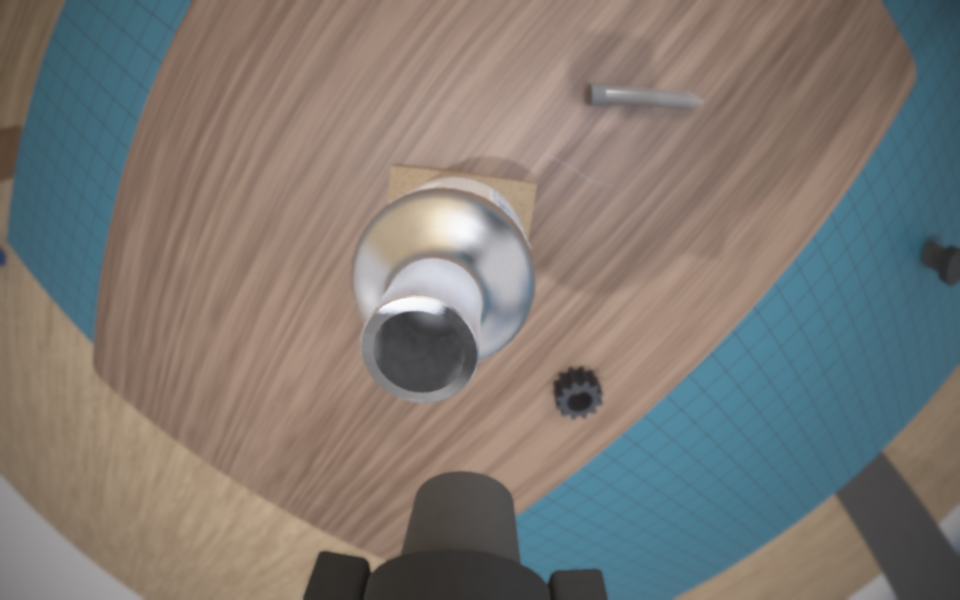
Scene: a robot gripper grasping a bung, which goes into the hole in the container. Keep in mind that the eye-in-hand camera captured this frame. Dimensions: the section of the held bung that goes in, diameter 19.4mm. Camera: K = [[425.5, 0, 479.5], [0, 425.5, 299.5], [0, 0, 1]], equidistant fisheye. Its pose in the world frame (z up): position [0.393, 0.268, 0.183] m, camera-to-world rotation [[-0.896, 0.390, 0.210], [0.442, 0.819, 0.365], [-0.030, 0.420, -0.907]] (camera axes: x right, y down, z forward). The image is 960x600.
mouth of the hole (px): (418, 353)
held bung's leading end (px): (464, 505)
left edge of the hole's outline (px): (373, 345)
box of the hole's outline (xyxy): [373, 310, 464, 392]
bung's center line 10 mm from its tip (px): (461, 548)
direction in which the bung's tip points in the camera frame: [0.02, -0.35, 0.94]
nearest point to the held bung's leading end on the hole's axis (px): (393, 430)
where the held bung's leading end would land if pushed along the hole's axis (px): (469, 419)
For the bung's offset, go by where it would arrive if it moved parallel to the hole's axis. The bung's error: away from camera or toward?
Away from the camera.
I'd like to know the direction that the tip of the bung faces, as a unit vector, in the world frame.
[0.04, 0.07, -1.00]
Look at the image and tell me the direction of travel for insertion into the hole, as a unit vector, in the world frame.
[0.05, 0.07, -1.00]
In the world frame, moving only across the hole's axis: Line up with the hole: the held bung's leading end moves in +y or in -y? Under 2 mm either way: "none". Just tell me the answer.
-y
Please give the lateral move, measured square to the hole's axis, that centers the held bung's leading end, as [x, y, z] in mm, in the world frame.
[2.3, -20.4, -1.3]
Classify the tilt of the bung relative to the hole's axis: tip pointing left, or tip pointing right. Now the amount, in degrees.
0 degrees
